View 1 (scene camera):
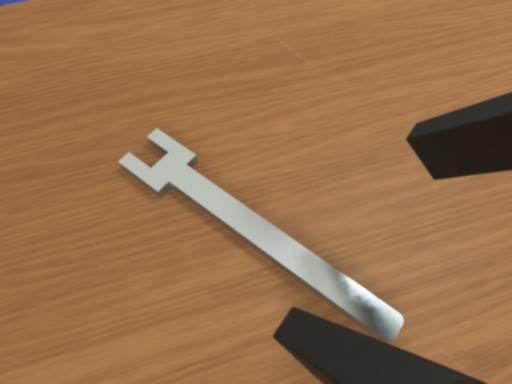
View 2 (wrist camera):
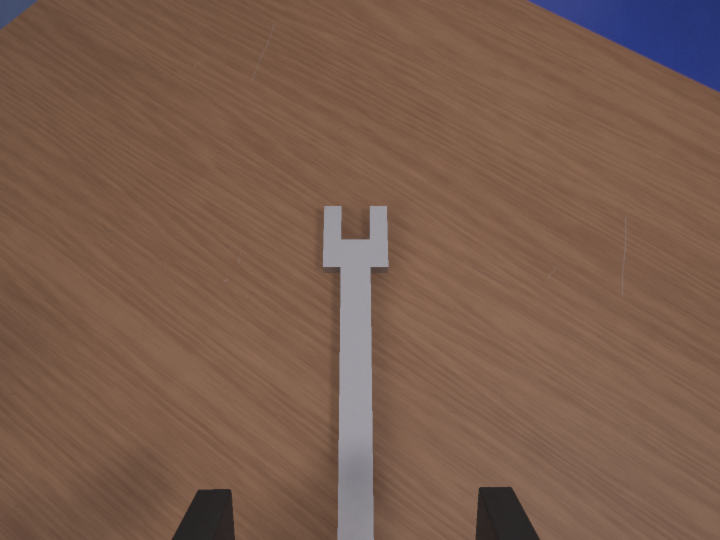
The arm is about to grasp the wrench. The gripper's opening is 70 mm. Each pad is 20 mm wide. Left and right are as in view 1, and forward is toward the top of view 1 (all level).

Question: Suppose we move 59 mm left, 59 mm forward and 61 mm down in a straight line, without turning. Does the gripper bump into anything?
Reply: No.
